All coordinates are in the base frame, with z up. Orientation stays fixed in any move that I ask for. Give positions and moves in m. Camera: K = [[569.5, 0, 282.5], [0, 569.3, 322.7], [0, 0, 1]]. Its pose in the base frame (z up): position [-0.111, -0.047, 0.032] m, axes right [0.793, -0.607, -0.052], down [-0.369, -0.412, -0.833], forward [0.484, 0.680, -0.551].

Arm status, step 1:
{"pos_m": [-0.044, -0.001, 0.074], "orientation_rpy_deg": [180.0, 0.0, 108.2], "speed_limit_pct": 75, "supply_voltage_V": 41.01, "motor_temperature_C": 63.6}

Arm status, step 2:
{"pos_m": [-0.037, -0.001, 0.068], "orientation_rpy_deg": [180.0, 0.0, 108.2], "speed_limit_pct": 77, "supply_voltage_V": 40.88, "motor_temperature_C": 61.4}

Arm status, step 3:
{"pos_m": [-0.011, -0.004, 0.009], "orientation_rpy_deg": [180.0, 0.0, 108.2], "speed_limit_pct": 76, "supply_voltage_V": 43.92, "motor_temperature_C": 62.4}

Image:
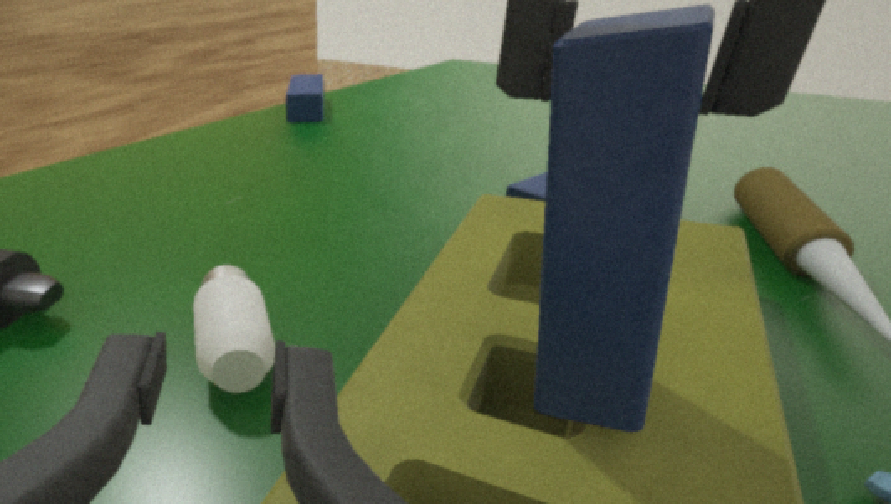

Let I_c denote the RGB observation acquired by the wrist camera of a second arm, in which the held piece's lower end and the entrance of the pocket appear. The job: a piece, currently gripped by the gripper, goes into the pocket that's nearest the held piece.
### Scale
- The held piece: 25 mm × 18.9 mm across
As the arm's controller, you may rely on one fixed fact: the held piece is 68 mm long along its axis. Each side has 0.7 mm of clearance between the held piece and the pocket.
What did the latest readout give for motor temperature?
62.4 C
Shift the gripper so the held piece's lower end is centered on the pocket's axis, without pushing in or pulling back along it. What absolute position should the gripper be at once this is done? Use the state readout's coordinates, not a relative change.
[-0.016, 0.007, 0.009]
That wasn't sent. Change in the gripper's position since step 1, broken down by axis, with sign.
[0.033, -0.003, -0.065]
